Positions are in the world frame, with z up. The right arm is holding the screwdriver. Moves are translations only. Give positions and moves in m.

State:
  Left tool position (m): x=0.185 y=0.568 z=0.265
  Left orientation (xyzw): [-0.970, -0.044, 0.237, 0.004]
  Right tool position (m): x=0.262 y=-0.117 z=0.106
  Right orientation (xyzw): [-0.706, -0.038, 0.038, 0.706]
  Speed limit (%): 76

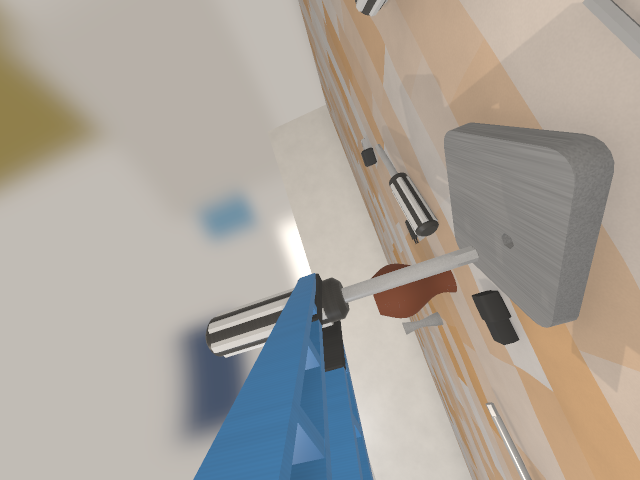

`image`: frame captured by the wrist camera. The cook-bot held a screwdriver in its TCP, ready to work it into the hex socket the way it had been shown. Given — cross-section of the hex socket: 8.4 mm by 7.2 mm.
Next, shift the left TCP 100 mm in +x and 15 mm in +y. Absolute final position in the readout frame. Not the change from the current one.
x=0.285 y=0.583 z=0.265

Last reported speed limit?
76%

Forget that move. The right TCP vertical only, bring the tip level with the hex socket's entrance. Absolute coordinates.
x=0.262 y=-0.117 z=0.089
